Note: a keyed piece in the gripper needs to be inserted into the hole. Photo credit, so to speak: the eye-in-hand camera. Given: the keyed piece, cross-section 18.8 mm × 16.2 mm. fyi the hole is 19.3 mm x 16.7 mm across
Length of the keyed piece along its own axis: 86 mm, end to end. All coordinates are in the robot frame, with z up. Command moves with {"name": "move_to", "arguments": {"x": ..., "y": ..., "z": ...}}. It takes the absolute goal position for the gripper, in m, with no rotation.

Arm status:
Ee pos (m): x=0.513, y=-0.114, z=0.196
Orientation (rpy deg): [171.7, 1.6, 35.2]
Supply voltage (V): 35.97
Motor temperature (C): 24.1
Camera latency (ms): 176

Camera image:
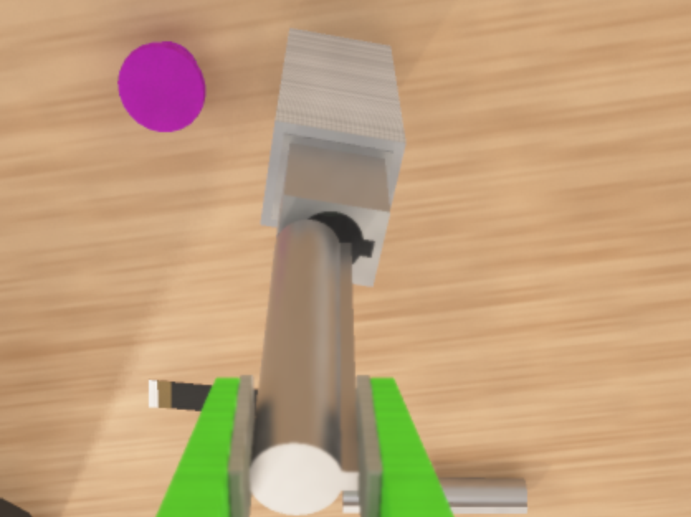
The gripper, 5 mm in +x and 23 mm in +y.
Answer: {"name": "move_to", "arguments": {"x": 0.518, "y": -0.091, "z": 0.196}}
